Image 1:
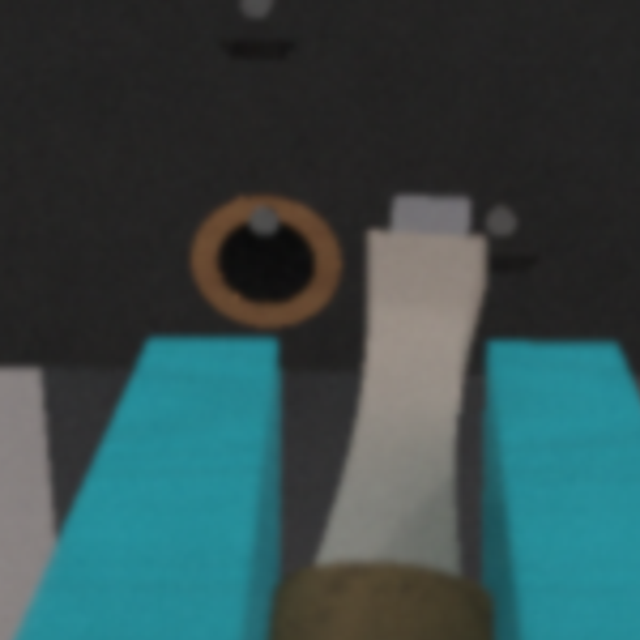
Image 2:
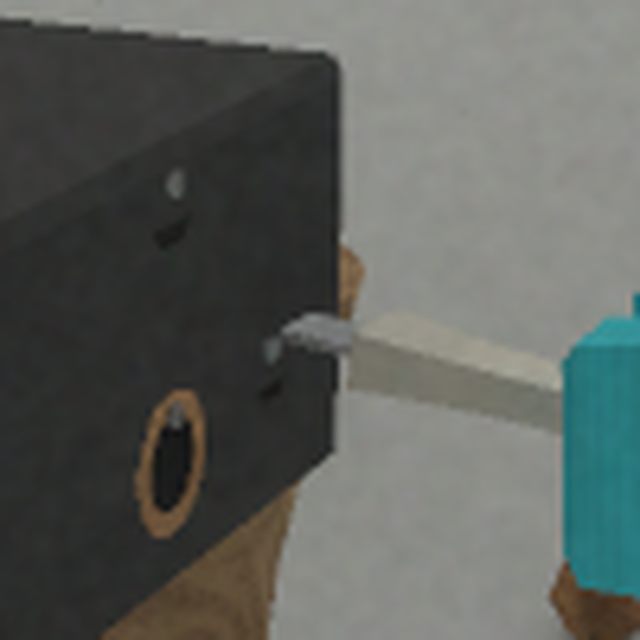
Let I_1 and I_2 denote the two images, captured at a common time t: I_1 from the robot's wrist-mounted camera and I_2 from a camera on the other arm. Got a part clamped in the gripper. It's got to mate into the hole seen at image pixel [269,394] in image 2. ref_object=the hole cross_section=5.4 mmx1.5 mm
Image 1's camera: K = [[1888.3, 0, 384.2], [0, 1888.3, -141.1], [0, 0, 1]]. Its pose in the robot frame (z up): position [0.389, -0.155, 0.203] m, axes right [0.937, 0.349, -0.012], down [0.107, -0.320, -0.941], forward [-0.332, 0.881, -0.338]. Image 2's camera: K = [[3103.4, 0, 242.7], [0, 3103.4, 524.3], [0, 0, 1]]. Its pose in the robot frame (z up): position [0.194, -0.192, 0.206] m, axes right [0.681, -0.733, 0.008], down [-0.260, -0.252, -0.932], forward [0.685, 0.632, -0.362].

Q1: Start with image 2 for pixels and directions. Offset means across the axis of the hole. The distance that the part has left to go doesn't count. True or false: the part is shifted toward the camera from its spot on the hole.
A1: True
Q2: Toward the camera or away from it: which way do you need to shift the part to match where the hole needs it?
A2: Away
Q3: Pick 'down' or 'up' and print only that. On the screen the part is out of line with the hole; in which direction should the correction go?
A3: down
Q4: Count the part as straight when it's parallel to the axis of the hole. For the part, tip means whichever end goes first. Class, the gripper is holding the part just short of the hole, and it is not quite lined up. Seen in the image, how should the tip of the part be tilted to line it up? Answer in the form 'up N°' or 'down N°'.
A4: down 6°
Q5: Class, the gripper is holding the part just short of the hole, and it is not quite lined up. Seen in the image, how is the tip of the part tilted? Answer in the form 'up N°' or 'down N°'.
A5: up 6°
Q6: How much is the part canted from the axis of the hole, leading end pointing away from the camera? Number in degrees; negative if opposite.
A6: 1
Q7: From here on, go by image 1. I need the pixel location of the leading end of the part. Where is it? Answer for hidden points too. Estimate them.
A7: (433,204)
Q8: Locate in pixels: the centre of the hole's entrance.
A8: (500,264)
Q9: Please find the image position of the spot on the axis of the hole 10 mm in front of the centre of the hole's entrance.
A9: (503,347)
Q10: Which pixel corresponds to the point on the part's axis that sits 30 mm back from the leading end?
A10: (394,541)
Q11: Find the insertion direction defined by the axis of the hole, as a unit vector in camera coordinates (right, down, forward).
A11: [0.04, -0.34, 0.94]
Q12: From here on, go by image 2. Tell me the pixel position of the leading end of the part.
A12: (295,327)
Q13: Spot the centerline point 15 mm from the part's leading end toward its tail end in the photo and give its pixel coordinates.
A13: (486,378)
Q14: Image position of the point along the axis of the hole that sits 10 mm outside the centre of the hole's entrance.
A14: (394,413)
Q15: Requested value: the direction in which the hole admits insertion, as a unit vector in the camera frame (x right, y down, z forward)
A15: [-0.91, -0.16, 0.39]
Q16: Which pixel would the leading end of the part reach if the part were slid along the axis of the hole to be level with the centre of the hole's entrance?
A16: (243,320)
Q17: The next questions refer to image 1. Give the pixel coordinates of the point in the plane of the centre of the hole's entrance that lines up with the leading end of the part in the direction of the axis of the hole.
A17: (433,174)
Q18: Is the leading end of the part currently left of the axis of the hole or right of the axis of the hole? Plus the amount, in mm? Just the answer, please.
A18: Left, 4.6 mm
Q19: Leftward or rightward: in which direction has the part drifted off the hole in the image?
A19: Leftward
